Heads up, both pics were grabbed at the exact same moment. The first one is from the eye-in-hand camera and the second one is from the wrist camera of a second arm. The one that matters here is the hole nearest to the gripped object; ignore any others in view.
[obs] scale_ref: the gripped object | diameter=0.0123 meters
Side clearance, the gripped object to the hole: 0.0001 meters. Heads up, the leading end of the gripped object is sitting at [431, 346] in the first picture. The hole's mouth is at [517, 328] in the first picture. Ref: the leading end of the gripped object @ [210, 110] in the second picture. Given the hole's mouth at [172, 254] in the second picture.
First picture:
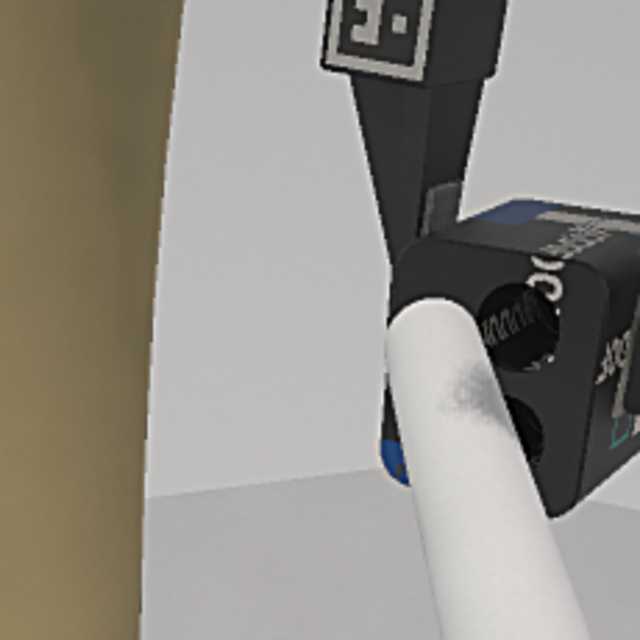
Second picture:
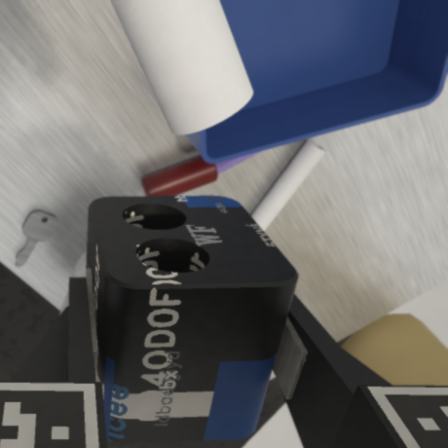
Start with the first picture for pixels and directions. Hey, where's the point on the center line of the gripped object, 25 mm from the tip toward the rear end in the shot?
[451, 417]
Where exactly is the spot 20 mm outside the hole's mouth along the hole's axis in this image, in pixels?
[458, 361]
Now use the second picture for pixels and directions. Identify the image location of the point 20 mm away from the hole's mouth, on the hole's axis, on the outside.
[188, 138]
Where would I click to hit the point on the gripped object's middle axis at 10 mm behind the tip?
[182, 44]
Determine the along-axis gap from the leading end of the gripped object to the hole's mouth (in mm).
24.8
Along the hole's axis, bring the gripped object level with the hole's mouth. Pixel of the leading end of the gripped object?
[187, 261]
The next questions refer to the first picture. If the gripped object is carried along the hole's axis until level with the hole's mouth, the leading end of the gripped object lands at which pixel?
[507, 306]
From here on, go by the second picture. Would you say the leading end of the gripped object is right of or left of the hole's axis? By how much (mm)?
2.6 mm right
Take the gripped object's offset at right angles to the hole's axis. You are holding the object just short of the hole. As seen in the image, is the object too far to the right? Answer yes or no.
Yes
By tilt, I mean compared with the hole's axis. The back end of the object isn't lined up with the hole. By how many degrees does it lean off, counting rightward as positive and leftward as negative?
-30°
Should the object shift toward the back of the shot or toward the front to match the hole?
Toward the back
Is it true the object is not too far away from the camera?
Yes
